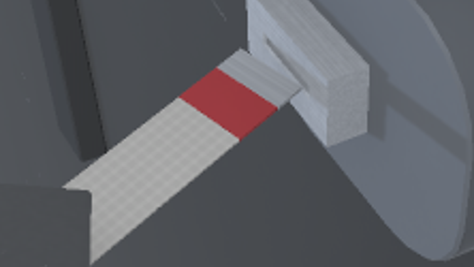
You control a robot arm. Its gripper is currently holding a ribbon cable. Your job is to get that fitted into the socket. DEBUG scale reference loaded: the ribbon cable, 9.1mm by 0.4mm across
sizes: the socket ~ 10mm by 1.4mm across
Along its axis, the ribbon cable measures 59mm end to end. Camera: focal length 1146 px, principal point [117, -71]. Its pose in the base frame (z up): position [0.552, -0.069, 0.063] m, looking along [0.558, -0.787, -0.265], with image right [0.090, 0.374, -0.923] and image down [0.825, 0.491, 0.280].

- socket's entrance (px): [285, 64]
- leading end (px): [270, 68]
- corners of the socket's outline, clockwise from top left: [263, 34], [307, 86], [307, 96], [263, 44]
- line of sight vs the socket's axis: 69°
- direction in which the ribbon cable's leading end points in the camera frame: [0.73, -0.48, 0.48]
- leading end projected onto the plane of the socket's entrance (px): [283, 63]
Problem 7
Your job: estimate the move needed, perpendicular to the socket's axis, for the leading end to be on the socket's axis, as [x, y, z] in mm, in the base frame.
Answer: [-0.1, 0.3, 0.0]
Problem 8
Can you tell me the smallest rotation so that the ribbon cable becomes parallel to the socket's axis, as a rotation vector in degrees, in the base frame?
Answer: [20, -3, 0]
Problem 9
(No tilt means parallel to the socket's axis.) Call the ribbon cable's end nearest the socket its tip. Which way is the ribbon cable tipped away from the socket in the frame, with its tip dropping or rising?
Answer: rising
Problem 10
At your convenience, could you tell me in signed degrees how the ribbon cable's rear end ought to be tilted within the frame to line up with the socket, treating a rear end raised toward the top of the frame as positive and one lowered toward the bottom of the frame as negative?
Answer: +16°
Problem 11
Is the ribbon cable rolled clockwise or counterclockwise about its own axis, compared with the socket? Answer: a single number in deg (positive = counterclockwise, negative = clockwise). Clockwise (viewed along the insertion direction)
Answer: -3
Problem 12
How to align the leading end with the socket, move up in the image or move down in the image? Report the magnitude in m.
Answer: down, 0.0001 m
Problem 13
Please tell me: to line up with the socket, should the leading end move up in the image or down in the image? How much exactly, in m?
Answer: down, 0.0001 m
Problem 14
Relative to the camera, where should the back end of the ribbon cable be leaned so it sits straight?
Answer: Away from the camera
